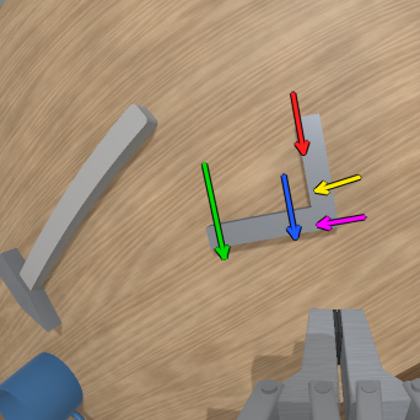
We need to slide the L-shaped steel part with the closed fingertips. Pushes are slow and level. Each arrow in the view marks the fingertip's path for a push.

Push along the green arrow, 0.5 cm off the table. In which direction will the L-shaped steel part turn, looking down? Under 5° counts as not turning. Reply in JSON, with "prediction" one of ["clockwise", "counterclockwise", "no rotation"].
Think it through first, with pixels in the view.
The push goes from [204, 164] to [224, 257].
In the view, it goes mostly down.
The center of mass is at [288, 199].
The push's line passes left of the center of mass.
Pushing down, left of the center of mass, turns it counterclockwise.
Answer: {"prediction": "counterclockwise"}
